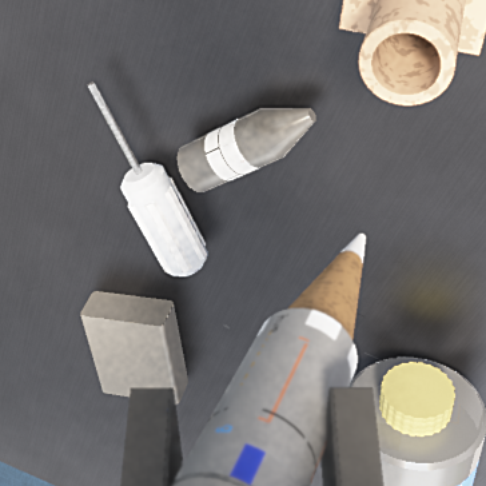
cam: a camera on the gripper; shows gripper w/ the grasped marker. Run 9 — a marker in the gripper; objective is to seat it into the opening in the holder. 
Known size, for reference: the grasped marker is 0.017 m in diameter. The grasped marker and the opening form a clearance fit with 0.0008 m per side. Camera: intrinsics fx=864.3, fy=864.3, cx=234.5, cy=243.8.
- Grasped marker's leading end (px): (361, 237)
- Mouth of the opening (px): (405, 64)
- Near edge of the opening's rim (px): (413, 33)
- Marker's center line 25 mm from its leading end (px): (330, 302)
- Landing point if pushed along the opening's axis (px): (406, 60)
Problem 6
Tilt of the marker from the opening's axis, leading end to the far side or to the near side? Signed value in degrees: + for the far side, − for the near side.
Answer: 9.5
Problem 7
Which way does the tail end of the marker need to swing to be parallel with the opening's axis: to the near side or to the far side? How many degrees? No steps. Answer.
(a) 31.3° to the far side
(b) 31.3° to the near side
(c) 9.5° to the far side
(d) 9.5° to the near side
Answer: c
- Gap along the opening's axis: 74.6 mm
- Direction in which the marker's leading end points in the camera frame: [0.34, -0.48, 0.81]
